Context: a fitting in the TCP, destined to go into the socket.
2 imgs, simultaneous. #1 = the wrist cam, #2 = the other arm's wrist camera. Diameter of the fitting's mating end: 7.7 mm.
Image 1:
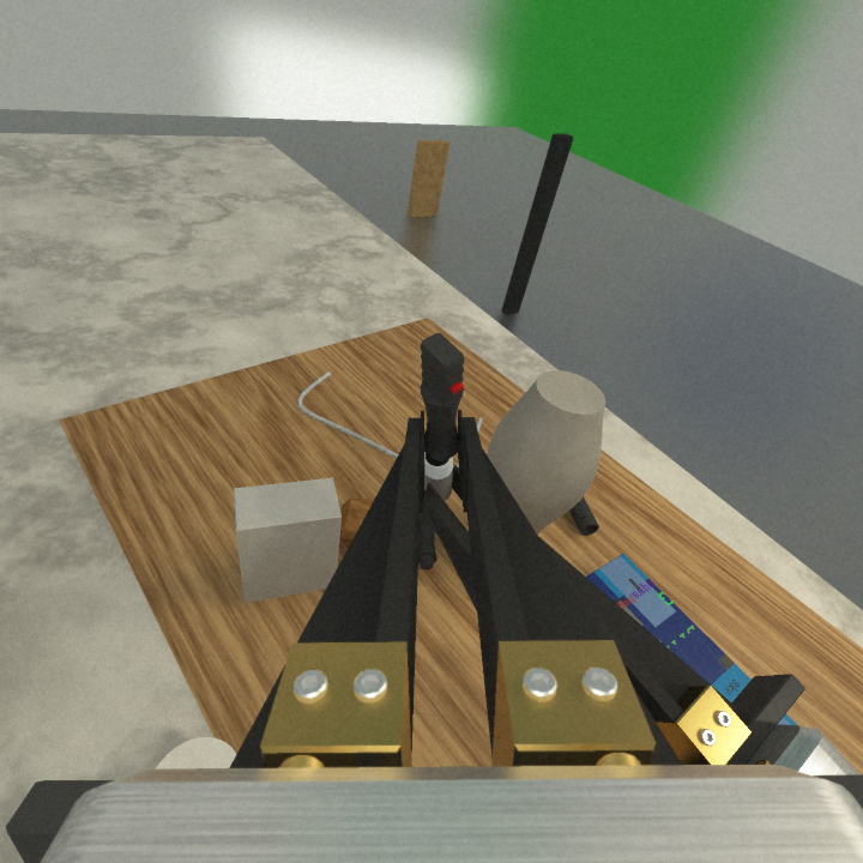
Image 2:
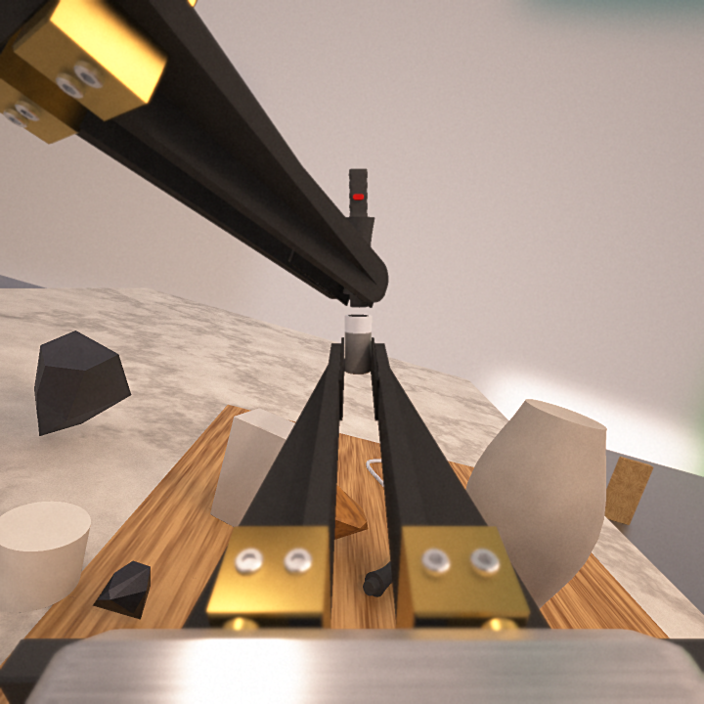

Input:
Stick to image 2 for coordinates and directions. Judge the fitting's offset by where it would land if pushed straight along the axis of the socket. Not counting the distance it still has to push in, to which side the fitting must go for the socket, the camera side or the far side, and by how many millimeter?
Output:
To the far side, 1.8 mm.

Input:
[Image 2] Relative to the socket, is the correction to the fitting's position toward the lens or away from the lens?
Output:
Away from the lens

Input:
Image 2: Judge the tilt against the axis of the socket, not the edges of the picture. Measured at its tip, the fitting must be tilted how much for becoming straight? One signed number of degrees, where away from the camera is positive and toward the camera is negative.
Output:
-2°
